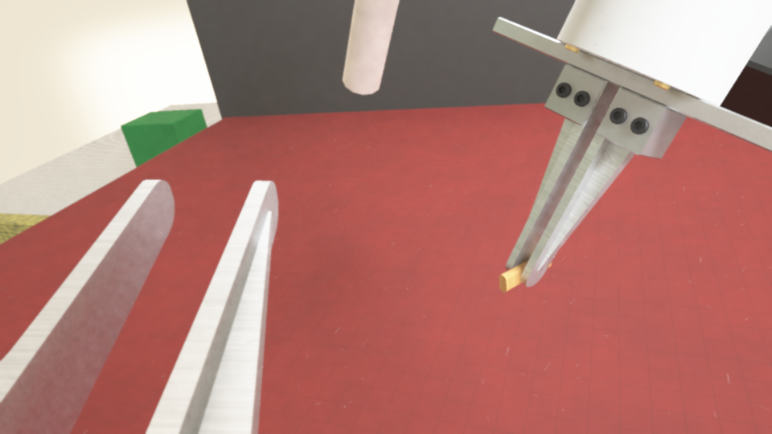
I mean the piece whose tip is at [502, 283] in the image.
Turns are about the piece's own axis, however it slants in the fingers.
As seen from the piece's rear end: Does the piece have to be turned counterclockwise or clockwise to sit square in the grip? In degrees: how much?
Counterclockwise, 15.8°
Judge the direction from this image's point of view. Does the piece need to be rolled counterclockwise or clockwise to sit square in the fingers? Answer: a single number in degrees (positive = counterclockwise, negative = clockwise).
-15.8
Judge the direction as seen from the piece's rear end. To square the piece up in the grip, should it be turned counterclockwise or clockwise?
Counterclockwise
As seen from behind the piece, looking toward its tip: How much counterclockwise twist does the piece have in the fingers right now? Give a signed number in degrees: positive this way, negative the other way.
-15.8
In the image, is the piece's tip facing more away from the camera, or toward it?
Toward
